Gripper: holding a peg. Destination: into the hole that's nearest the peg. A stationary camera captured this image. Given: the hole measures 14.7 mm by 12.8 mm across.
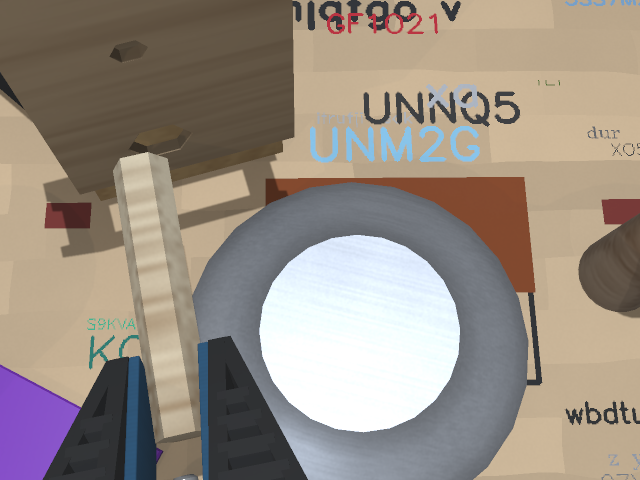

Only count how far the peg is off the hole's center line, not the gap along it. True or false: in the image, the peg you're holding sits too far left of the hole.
True
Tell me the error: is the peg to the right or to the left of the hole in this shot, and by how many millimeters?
To the left, 6 millimeters
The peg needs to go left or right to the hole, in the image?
Right
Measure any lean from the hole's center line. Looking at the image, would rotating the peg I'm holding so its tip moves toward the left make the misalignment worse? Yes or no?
No
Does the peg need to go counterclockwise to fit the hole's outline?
No
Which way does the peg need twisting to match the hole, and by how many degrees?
Clockwise, 5°
